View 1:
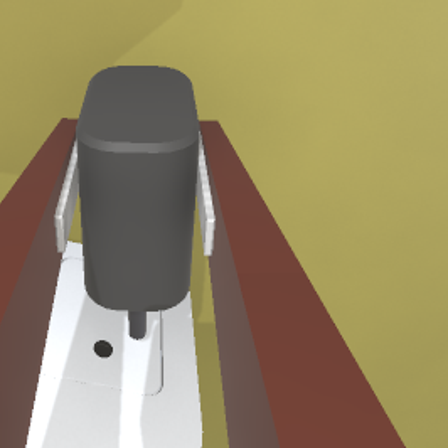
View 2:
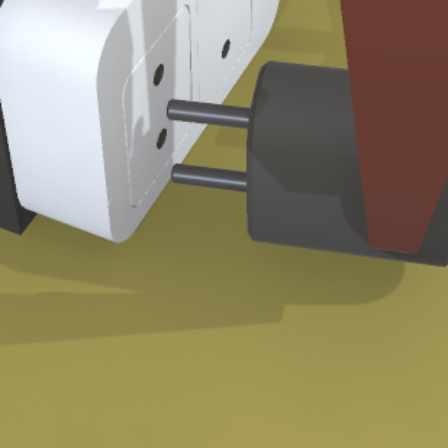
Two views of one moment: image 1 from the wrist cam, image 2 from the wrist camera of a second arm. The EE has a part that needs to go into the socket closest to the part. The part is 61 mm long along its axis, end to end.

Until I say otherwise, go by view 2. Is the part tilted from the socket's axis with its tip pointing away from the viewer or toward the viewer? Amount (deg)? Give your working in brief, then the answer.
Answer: If it were straight, the part would be seen about 70° from end-on
It's seen about 79° from end-on
Its back end leans 79 - 70 = 9° away from the viewer, so its tip points toward the viewer
Final answer: toward, 9 degrees

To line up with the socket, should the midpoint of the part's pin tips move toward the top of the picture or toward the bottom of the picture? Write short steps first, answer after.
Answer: Tip at (170, 141), socket at (160, 107)
Gap along the axis ≈ 6.1 mm
Pushed straight in, it lands at (145, 133)
Its miss has a component of 29.1 px toward the bottom of the picture
Scale that way ≈ 4.62 px/mm
Offset = 29.1 / 4.62 = 6.3 mm
Final answer: up

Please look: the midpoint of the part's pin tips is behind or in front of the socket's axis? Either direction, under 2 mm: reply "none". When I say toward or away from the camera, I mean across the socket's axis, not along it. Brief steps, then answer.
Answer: View 2: tip at (170, 141), socket at (160, 107)
View 1: tip at (138, 302), socket at (106, 317)
Let g be the gap along the axis, d the offset away from view 2's camera, and s the offset downward in view 2
s ≈ 6.3 mm
In view 2 it looks 4.3 mm out along the axis: 0.93 g + 0.36 d = 4.3
In view 1 it looks 6.9 mm across the axis (right is positive): -0.79 d + 0.61 s = 6.9
Solving: g = 6.1 mm, d = -3.9 mm
Final answer: in front

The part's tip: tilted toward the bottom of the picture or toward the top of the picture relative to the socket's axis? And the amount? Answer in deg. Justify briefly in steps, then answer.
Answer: Tip at (170, 141)
30 mm back along its center line: (311, 158)
If it were straight, that would be at (301, 185)
The difference has a component of 28.4 px toward the top of the picture
At about 4.86 px/mm, that's 28.4 / 4.86 = 5.8 mm
Its back end leans asin(5.8 / 30) = 11° that way, so its tip points toward the bottom of the picture
Final answer: down, 11 degrees

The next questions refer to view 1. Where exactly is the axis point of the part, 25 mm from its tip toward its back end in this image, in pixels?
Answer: (138, 228)

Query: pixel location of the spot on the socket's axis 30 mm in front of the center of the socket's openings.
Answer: (133, 231)

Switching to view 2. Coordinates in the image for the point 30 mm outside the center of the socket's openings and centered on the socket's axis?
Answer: (288, 148)

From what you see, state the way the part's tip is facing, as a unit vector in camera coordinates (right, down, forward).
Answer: [-0.98, -0.11, 0.19]

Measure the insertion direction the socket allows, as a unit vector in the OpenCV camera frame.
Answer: [-0.89, -0.29, 0.35]

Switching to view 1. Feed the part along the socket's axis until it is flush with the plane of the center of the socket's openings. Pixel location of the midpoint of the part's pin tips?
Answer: (132, 318)

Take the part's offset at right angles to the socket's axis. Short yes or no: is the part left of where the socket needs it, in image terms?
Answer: No

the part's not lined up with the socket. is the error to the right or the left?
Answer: to the right
